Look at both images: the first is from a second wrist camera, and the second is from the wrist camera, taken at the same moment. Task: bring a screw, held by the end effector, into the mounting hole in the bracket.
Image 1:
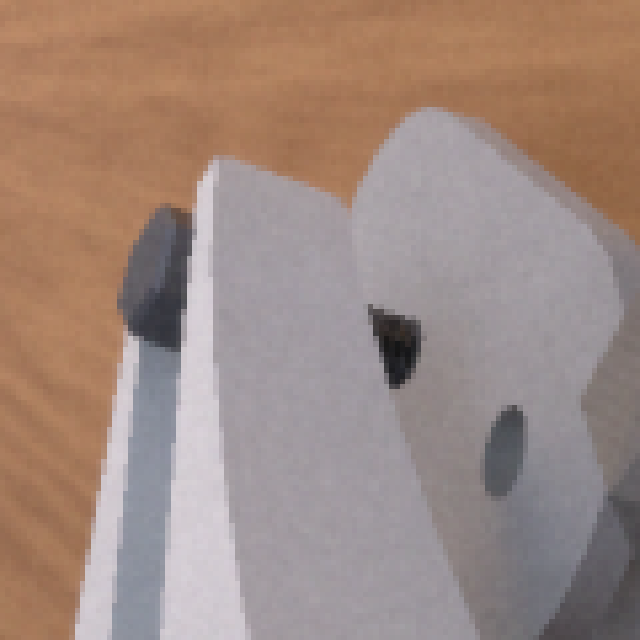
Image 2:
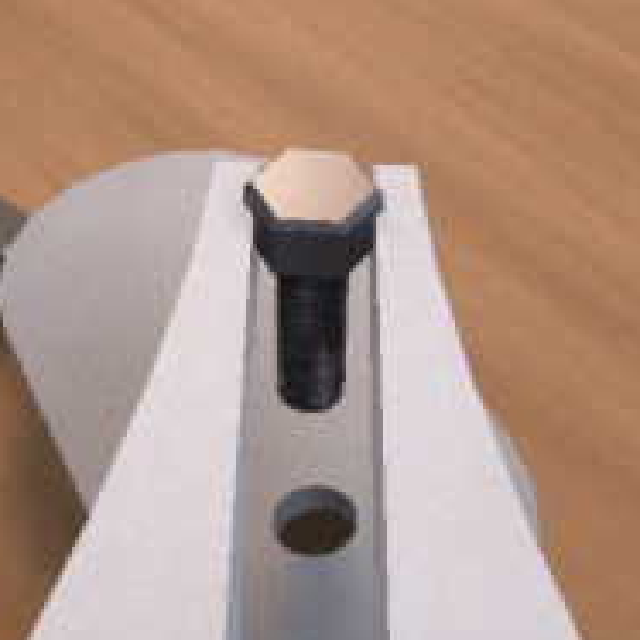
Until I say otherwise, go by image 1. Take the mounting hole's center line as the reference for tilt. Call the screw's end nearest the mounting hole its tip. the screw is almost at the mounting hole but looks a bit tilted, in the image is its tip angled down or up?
its tip is angled down.
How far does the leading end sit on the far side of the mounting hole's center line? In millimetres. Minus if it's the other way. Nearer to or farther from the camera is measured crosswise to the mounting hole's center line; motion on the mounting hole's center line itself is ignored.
6
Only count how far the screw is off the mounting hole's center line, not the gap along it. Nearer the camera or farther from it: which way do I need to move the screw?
Nearer the camera.
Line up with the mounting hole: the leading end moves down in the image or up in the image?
down
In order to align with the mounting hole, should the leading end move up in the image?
no
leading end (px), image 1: (406, 355)
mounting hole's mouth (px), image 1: (504, 452)
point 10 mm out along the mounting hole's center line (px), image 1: (384, 428)
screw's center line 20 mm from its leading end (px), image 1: (170, 277)
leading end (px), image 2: (310, 389)
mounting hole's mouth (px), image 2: (314, 520)
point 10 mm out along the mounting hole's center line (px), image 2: (307, 448)
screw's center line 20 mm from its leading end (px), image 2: (313, 209)
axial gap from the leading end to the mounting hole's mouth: 7 mm
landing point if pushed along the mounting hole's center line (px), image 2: (315, 441)
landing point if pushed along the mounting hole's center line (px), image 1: (488, 373)
